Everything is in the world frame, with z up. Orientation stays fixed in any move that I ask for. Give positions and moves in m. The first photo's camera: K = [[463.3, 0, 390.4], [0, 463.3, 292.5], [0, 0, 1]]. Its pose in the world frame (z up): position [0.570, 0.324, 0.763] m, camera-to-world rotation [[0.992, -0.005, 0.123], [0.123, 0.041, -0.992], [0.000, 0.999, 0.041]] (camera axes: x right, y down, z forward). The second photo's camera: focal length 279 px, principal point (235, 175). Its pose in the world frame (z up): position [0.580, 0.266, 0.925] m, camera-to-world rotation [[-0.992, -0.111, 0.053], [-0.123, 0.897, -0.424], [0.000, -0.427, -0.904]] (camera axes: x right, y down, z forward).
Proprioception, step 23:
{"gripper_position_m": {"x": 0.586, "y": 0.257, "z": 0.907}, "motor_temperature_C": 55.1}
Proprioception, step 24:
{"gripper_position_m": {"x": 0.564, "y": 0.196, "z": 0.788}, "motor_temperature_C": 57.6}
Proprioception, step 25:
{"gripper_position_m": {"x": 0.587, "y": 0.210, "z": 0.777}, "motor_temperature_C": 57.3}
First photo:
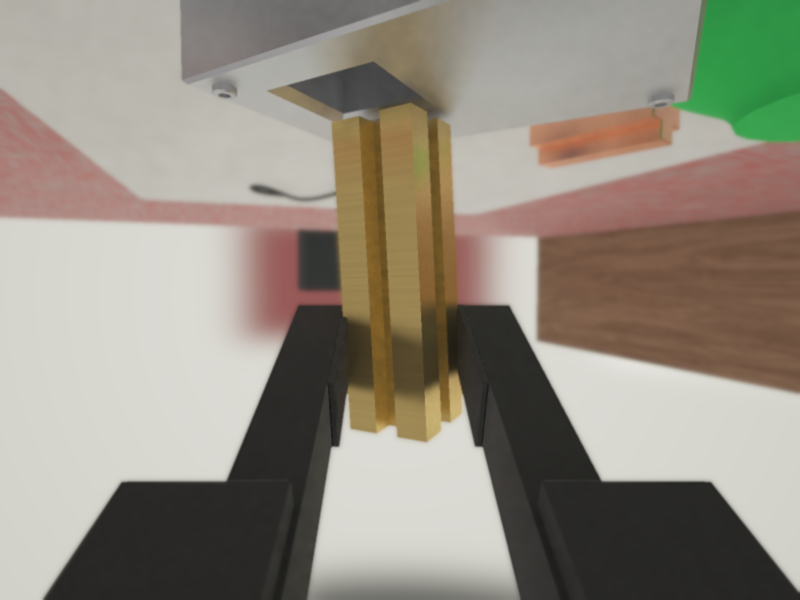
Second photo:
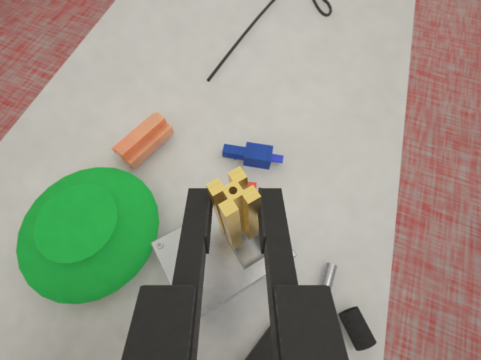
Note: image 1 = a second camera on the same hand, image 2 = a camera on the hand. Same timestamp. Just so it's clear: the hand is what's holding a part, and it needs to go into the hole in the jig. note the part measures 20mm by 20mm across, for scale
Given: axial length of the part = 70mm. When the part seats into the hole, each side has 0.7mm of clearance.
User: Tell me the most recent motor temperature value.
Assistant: 57.3 C

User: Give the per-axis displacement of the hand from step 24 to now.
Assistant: {"x": 0.023, "y": 0.014, "z": -0.011}
